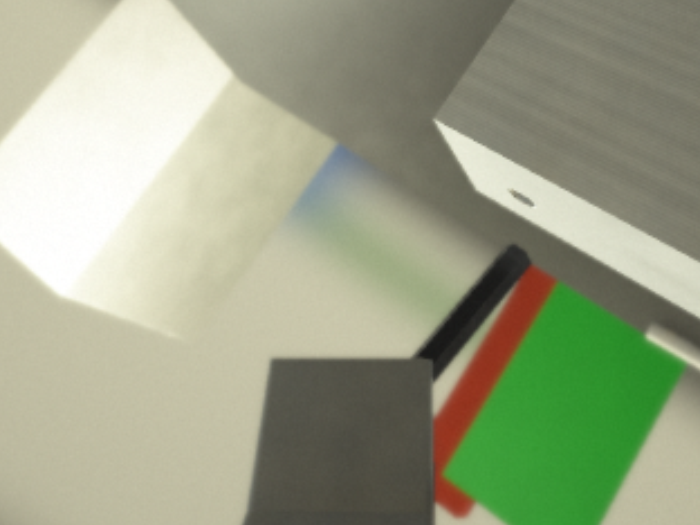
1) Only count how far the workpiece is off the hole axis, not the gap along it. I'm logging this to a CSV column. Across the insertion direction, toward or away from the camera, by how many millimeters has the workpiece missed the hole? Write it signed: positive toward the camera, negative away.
6.8

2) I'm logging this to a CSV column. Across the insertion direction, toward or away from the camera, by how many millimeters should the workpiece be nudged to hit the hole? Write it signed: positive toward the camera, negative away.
-6.8

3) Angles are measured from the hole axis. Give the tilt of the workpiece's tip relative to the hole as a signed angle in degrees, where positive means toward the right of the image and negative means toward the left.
+7°

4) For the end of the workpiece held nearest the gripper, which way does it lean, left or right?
left

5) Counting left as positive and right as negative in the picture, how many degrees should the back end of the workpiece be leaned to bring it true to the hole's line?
-7°

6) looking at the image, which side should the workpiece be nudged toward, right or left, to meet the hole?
left

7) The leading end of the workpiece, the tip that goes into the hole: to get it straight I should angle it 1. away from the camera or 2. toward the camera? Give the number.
2

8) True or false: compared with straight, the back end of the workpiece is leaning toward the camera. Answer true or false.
true

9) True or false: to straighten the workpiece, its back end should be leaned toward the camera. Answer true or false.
false
